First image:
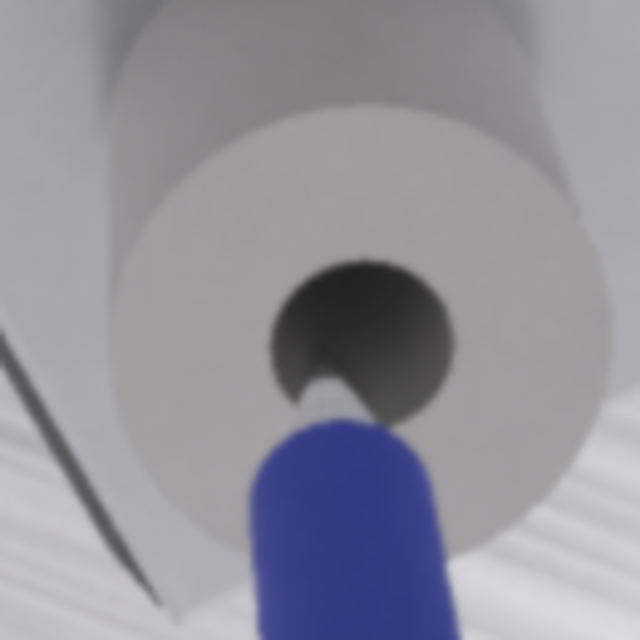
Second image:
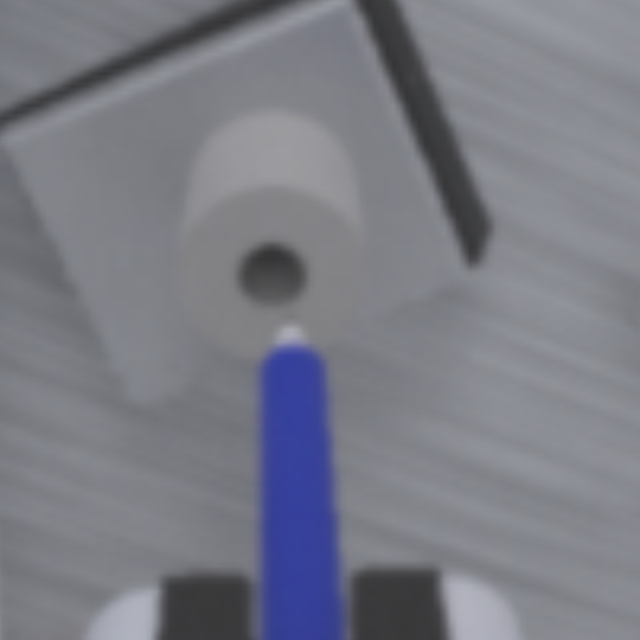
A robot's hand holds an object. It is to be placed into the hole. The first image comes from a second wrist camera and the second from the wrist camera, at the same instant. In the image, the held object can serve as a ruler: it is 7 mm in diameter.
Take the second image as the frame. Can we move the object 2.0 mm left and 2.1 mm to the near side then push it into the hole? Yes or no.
Yes. It's already straight, so go ahead.
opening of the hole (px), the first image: (362, 346)
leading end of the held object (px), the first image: (322, 372)
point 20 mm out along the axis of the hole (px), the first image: (398, 546)
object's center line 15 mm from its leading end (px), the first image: (344, 526)
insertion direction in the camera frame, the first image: [-0.09, -0.26, 0.96]
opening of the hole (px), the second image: (272, 275)
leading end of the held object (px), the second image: (290, 319)
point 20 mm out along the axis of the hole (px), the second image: (272, 351)
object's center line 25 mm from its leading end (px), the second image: (294, 427)
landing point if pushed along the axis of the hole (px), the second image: (290, 292)
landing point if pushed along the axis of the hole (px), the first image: (312, 305)
